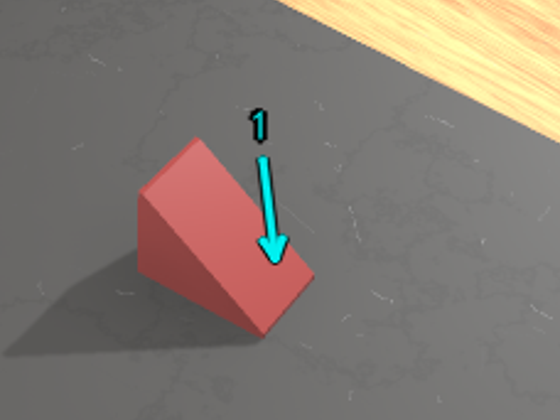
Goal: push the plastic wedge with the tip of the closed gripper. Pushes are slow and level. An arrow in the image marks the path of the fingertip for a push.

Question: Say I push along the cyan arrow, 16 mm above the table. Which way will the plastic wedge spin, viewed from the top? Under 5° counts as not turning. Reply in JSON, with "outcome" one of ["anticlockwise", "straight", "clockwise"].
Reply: {"outcome": "clockwise"}
